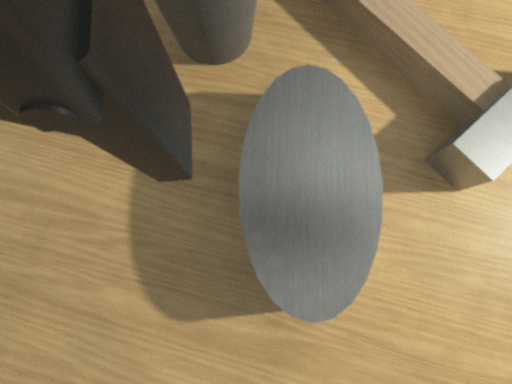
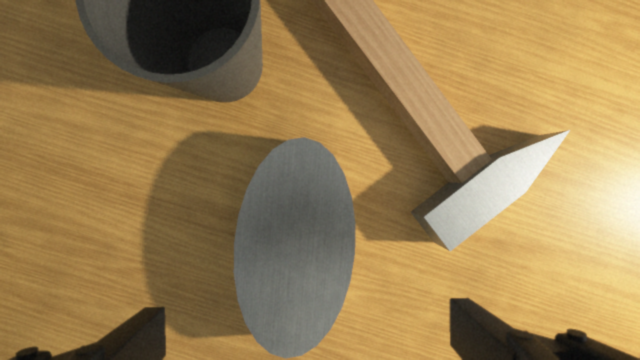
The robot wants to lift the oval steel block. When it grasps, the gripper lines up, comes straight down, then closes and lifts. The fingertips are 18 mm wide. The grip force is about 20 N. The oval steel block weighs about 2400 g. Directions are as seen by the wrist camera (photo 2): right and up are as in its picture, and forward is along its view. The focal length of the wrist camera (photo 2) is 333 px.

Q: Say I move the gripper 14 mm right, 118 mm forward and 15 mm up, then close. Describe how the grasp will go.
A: A finger hits the oval steel block on the way in.

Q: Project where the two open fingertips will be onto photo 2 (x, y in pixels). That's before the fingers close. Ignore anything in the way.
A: (260, 236) and (406, 233)
